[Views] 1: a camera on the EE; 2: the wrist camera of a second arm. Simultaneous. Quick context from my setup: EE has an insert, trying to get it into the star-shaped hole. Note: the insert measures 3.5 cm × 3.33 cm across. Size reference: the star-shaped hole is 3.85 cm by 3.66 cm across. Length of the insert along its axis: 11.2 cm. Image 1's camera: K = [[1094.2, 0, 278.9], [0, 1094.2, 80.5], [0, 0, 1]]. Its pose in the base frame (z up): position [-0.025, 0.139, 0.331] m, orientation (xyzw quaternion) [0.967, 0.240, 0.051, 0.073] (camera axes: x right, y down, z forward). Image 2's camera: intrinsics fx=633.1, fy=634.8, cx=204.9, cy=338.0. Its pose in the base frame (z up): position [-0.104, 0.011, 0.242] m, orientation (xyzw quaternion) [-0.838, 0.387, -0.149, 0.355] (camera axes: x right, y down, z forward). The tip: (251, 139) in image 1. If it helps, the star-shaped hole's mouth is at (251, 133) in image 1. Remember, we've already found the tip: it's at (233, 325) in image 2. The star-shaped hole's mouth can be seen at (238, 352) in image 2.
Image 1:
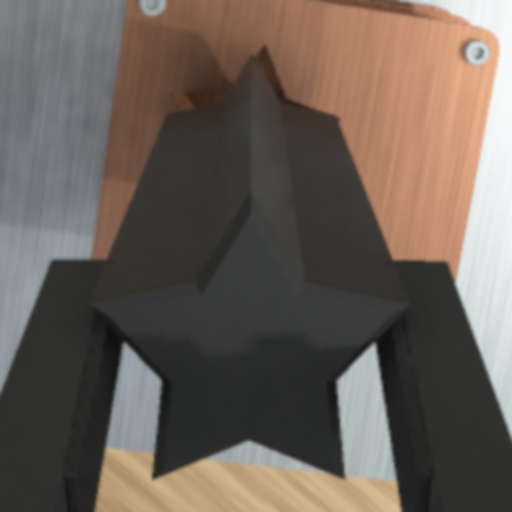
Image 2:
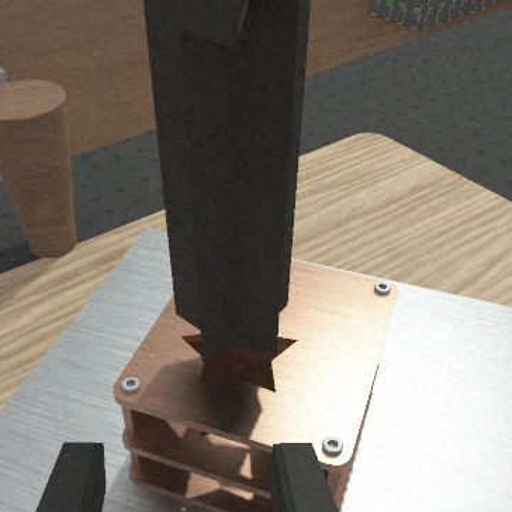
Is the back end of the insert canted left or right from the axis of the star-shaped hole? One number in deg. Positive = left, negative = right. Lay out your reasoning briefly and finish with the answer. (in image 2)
Tip at (233, 325)
50 mm back along its center line: (232, 183)
If it were straight, that would be at (235, 179)
The difference has a component of 2.8 px left
At about 4.02 px/mm, that's 2.8 / 4.02 = 0.7 mm
Its back end leans asin(0.7 / 50) = 1° that way, so its tip points right
Answer: +1
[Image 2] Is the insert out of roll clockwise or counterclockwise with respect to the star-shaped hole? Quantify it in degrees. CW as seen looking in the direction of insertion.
8 degrees counterclockwise
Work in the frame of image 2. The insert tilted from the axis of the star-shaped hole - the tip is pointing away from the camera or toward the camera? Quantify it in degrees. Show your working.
Tip at (233, 325)
50 mm back along its center line: (232, 183)
If it were straight, that would be at (235, 179)
The difference has a component of 4.0 px toward the camera
At about 2.13 px/mm, that's 4.0 / 2.13 = 1.9 mm
Its back end leans asin(1.9 / 50) = 2° that way, so its tip points away from the camera
Answer: 2 degrees away
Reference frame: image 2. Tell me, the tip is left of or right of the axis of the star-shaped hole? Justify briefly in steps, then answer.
Tip at (233, 325), star-shaped hole at (238, 352)
Gap along the axis ≈ 12.0 mm
Pushed straight in, it lands at (233, 352)
Its miss has a component of 4.5 px left
Scale that way ≈ 3.14 px/mm
Offset = 4.5 / 3.14 = 1.4 mm
Answer: left
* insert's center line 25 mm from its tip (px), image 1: (250, 168)
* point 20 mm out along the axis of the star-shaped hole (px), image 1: (254, 155)
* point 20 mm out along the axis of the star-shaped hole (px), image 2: (238, 305)
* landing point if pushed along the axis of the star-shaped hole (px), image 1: (249, 127)
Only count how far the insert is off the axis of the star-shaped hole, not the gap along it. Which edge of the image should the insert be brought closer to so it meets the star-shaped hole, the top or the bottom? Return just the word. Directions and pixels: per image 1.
bottom
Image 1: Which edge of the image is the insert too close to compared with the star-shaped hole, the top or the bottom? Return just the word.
top
